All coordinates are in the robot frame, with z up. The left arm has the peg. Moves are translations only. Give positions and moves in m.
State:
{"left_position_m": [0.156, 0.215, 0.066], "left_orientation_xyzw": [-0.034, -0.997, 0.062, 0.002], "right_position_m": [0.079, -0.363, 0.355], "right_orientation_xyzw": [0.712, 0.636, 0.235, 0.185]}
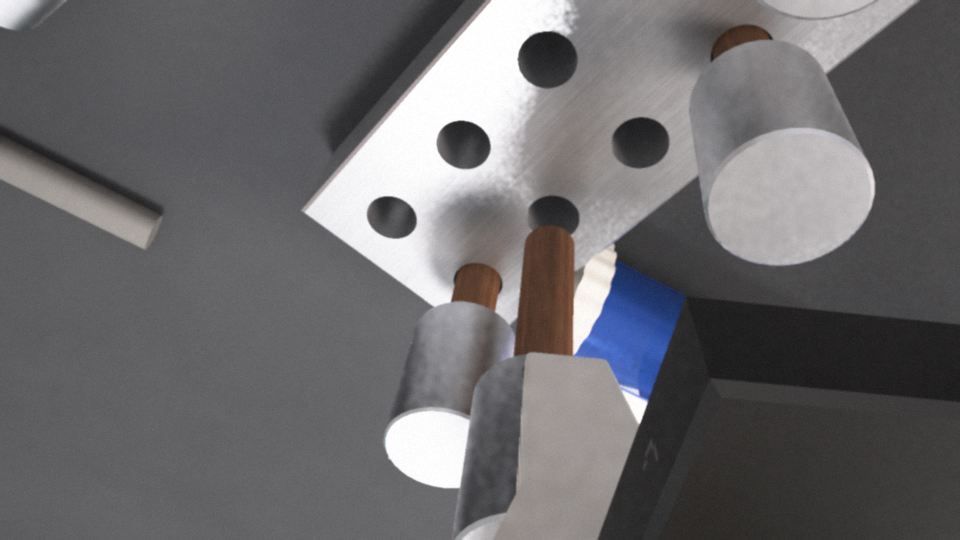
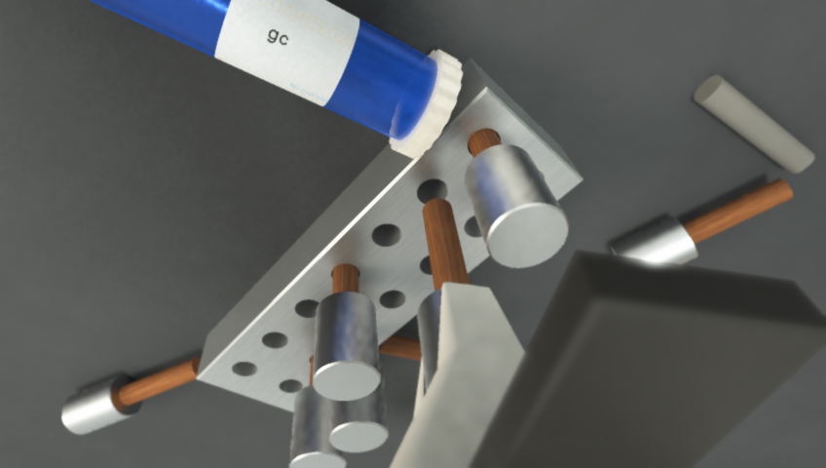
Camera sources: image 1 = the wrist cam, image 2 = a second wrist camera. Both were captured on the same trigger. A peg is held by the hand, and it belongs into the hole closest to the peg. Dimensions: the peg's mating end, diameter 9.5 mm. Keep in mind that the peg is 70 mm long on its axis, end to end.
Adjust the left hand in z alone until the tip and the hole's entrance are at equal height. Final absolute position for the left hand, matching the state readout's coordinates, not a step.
[0.156, 0.215, 0.056]
